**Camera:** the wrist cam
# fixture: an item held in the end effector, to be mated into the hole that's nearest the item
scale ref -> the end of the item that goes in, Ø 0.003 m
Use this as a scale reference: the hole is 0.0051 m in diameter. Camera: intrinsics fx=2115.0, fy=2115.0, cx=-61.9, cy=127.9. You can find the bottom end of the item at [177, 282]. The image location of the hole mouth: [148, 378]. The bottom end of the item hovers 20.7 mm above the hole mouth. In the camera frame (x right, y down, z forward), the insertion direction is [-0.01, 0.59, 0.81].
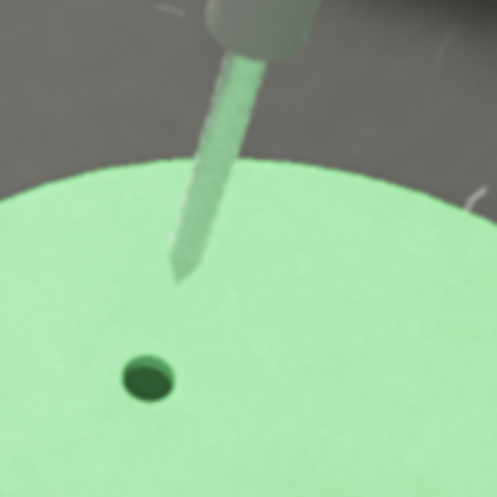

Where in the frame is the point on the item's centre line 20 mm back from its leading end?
[217, 150]

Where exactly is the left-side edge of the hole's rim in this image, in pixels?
[121, 373]

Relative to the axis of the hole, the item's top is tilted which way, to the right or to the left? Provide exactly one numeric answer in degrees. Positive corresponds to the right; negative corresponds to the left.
3.2

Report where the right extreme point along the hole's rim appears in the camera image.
[175, 384]

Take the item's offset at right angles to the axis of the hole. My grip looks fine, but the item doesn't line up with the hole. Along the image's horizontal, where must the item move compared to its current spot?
To the left of it.

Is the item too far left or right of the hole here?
right

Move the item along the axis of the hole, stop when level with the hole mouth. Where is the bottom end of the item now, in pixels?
[154, 402]

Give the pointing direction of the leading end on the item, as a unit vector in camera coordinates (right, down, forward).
[-0.06, 0.56, 0.82]

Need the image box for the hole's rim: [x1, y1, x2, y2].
[120, 354, 176, 403]

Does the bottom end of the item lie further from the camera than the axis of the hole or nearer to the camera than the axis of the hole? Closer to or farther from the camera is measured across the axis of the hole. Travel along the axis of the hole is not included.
nearer

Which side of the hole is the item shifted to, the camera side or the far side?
The camera side, 2.3 mm.

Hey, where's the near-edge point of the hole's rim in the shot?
[144, 402]
